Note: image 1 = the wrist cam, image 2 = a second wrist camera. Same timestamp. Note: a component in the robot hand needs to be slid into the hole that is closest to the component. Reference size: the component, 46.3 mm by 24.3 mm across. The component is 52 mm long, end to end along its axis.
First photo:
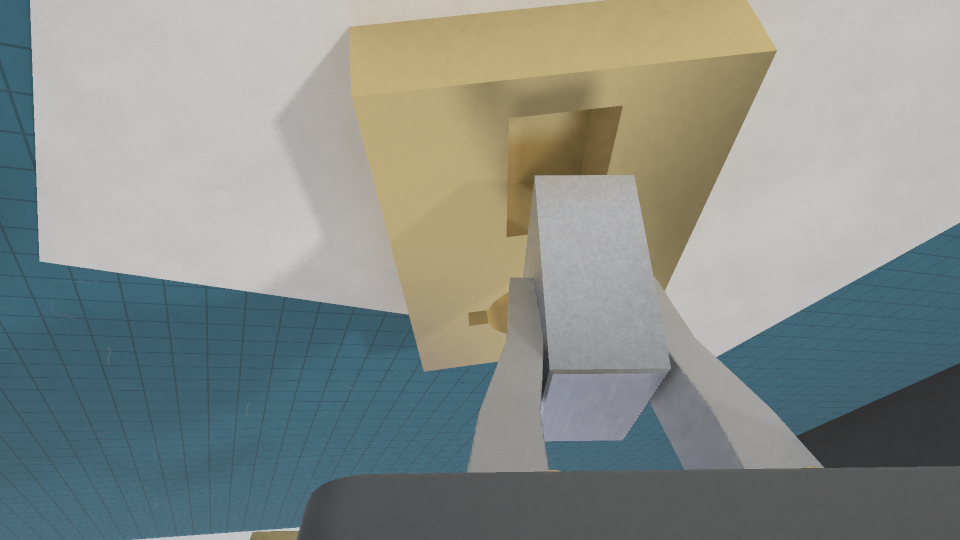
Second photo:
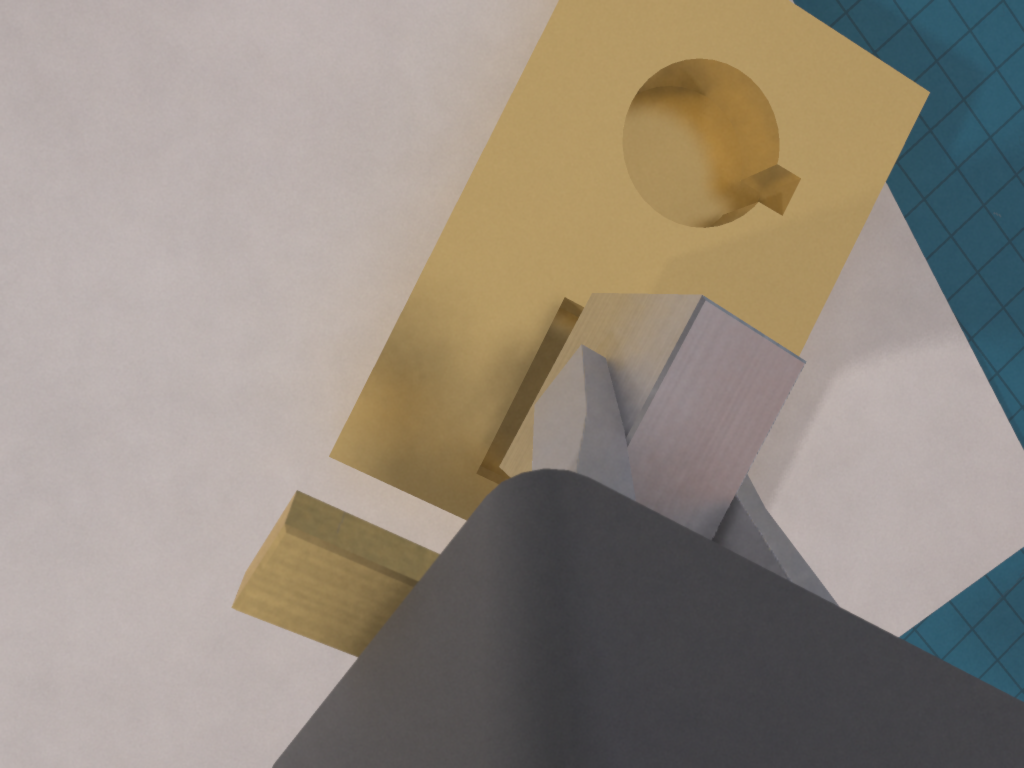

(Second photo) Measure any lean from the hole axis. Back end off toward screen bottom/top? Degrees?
Toward screen bottom, 3°

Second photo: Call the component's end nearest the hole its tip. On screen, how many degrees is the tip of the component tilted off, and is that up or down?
3°, up

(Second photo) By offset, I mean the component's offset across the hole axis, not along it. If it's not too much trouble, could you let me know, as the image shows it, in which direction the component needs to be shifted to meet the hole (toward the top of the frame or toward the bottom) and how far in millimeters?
Toward the bottom of the frame, 3 mm

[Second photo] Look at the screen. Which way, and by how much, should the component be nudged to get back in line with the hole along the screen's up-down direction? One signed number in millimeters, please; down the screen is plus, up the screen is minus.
+3 mm

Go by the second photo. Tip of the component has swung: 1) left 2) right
1

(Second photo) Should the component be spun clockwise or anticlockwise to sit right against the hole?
anticlockwise

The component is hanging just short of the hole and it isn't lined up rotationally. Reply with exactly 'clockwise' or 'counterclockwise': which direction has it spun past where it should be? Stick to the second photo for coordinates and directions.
clockwise

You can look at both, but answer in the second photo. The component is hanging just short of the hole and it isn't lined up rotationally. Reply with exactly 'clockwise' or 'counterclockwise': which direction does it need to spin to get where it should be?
counterclockwise
